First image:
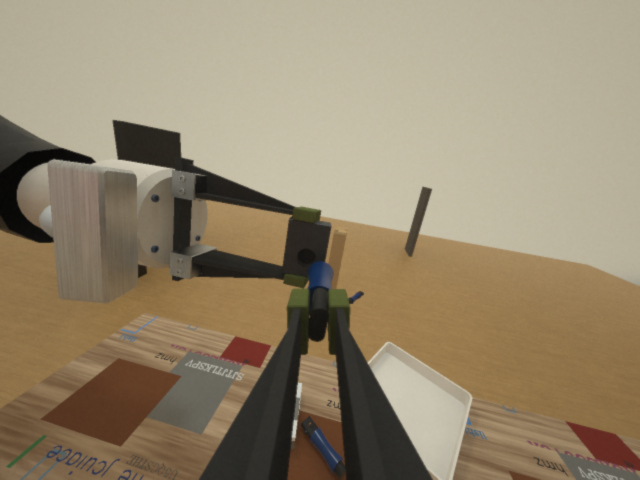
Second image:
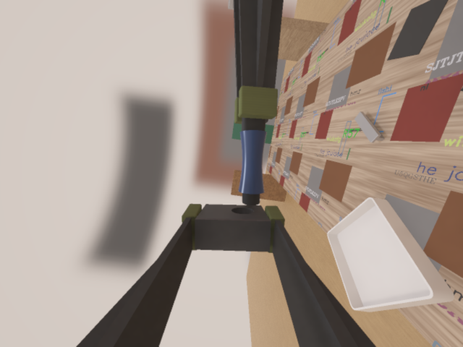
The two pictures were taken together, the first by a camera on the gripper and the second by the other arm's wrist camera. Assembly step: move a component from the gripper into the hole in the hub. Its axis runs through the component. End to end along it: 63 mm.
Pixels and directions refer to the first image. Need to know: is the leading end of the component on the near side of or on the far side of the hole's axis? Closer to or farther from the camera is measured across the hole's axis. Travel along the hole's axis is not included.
far side

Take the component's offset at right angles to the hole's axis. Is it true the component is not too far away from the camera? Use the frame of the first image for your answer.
No

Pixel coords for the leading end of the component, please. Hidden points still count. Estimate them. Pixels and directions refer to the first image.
[320, 269]

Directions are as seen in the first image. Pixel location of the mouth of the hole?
[306, 258]

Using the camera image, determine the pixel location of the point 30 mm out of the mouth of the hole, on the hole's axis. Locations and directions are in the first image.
[302, 274]

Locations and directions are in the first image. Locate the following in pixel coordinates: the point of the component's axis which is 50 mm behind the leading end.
[319, 308]

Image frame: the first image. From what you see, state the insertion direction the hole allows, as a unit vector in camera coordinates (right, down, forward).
[0.00, -0.21, 0.98]

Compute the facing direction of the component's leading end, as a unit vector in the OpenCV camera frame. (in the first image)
[0.02, -0.21, 0.98]

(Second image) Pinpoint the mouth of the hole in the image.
[242, 210]

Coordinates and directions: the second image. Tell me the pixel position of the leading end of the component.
[250, 203]

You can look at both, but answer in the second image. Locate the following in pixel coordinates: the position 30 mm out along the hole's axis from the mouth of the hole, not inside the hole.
[243, 158]

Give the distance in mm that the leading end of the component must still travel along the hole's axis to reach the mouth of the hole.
1.8 mm

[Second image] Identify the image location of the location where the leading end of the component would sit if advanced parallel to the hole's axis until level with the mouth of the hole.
[250, 205]

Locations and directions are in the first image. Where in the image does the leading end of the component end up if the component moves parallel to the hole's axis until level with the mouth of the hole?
[320, 268]

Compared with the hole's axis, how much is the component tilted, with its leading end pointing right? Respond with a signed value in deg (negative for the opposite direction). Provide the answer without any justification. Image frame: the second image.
0
